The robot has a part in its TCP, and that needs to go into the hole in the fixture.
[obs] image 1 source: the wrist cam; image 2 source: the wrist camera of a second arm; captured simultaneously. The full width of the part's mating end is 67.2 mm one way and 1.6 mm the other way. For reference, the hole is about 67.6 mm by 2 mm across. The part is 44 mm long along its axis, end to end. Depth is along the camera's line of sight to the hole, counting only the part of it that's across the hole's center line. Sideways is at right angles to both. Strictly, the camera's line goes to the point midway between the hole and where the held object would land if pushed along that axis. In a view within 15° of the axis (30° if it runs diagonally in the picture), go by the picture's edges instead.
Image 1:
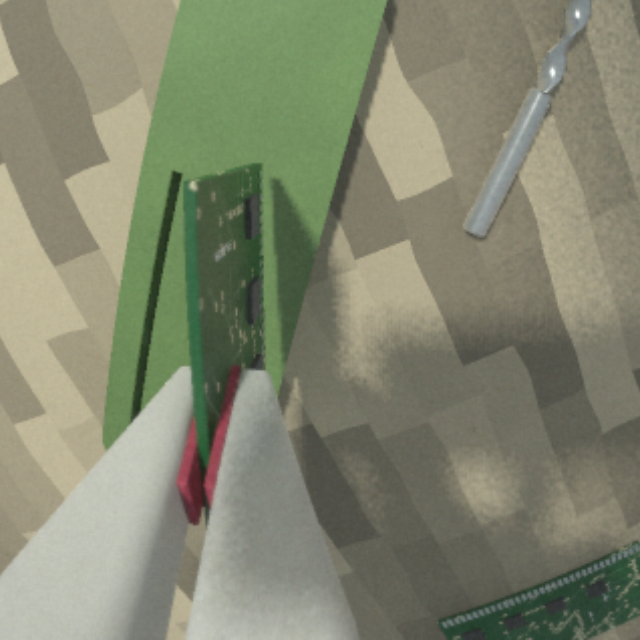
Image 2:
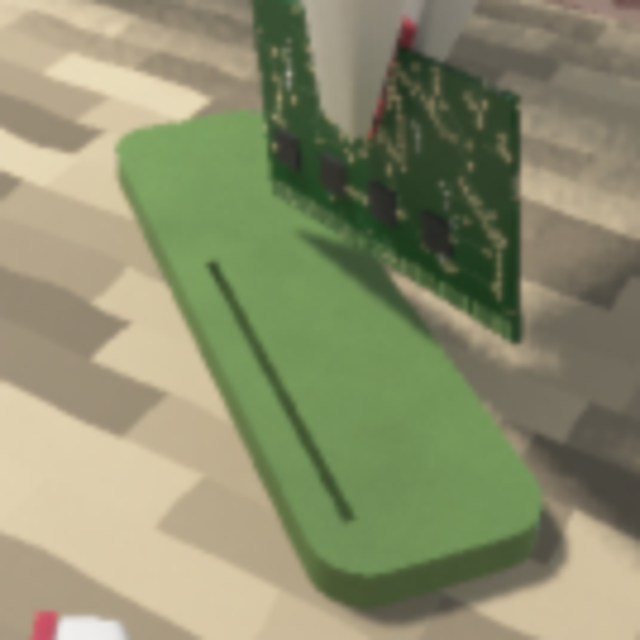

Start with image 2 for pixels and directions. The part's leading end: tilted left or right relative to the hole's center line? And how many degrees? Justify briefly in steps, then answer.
Leading end at (383, 260)
20 mm back along its center line: (377, 162)
If it were straight, that would be at (391, 167)
The difference has a component of 14.1 px left
At about 5.86 px/mm, that's 14.1 / 5.86 = 2.4 mm
Its back end leans asin(2.4 / 20) = 7° that way, so its leading end points right
Answer: 7 deg right

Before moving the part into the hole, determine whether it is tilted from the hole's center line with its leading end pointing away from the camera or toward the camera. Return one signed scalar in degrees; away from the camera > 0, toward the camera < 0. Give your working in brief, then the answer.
Leading end at (383, 260)
20 mm back along its center line: (377, 162)
If it were straight, that would be at (391, 167)
The difference has a component of 4.6 px away from the camera
At about 3.2 px/mm, that's 4.6 / 3.2 = 1.4 mm
Its back end leans asin(1.4 / 20) = 4° that way, so its leading end points toward the camera
Answer: -4

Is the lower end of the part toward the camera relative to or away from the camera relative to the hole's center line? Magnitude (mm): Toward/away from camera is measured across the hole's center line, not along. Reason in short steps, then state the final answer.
Image 2: leading end at (383, 260), hole at (272, 375)
Image 1: leading end at (261, 339), hole at (149, 320)
Let g be the gap along the axis, d the offset away from image 2's camera, and s the offset to the right in image 2
s ≈ 18.3 mm
In image 2 it looks 21.0 mm out along the axis: 0.74 g + 0.68 d - 0.04 s = 21.0
In image 1 it looks -9.0 mm out along the axis: 0.51 g - 0.86 d + 0.06 s = -9.0
Solving: g = 12.0 mm, d = 18.9 mm
Answer: 18.9 mm away

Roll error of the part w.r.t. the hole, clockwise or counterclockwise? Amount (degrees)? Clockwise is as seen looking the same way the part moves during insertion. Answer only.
15 deg counterclockwise
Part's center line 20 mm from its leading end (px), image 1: (240, 379)
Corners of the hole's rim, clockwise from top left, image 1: (171, 175), (181, 178), (136, 438), (128, 435)
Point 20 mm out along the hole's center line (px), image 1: (120, 364)
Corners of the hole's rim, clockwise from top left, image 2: (208, 265), (218, 263), (354, 514), (342, 517)
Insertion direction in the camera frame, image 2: [-0.01, 0.84, 0.54]
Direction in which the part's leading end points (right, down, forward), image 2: [0.11, 0.88, 0.46]
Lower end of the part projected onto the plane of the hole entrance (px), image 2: (379, 312)
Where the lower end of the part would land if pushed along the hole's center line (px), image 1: (267, 313)
